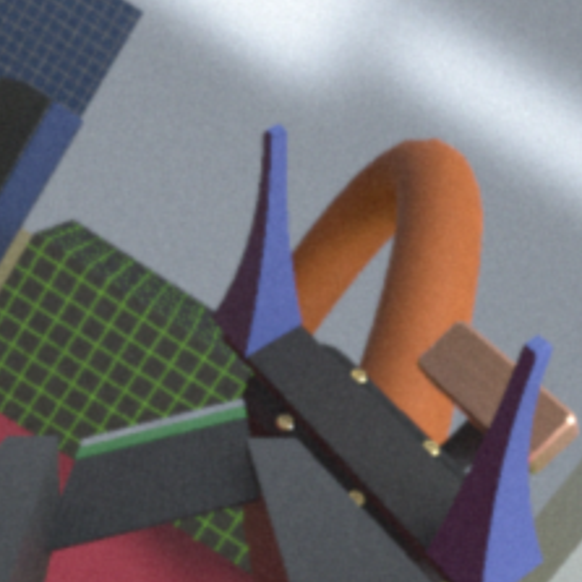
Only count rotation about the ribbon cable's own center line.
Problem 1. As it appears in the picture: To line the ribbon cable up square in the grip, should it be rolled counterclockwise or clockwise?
Clockwise
